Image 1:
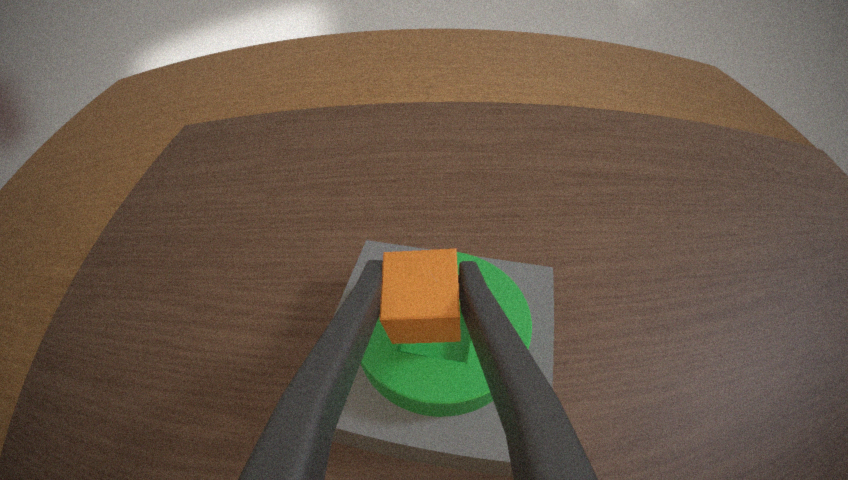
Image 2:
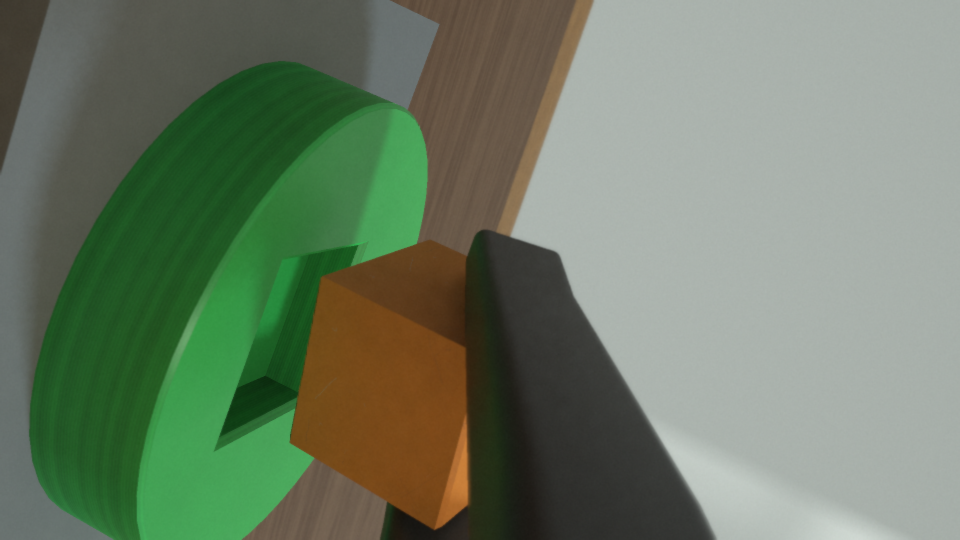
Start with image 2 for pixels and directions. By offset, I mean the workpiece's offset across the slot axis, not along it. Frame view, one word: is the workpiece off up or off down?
up
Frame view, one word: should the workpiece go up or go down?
down
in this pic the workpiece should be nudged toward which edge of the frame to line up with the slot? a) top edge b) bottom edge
b
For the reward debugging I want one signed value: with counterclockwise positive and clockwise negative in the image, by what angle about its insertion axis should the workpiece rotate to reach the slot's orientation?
-12°
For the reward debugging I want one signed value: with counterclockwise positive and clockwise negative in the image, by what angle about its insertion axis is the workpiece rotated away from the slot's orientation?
12°
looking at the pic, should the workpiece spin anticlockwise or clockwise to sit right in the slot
clockwise
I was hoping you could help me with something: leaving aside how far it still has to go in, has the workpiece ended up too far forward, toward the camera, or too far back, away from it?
forward
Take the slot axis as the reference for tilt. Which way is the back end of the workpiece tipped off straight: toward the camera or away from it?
The back end is tipped toward the camera.
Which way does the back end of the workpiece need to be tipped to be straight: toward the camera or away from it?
The back end needs to be tipped away from the camera.
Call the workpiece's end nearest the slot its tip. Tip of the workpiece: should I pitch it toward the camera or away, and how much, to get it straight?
Toward, 11°
